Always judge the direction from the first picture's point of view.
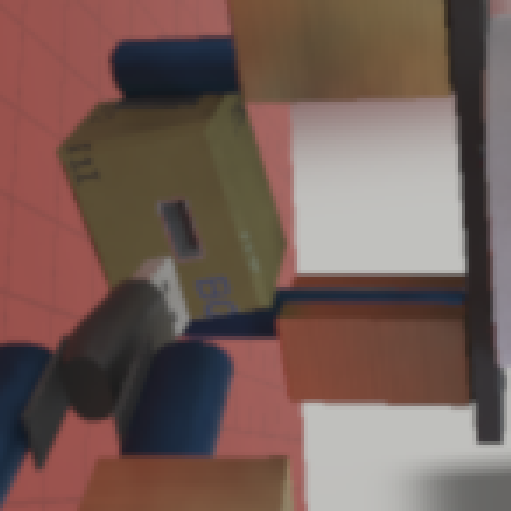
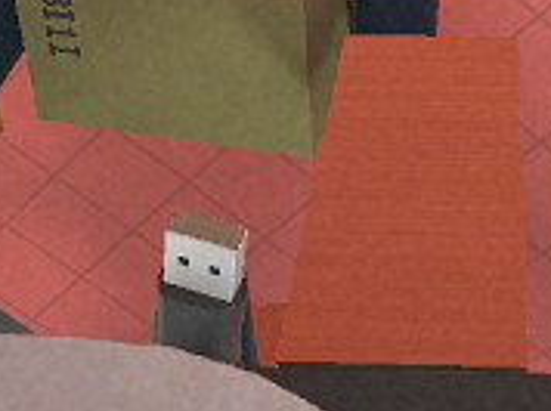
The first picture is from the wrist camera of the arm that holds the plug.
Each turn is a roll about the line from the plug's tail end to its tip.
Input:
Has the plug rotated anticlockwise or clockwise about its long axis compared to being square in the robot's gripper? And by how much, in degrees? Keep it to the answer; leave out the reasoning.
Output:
Anticlockwise, 11°
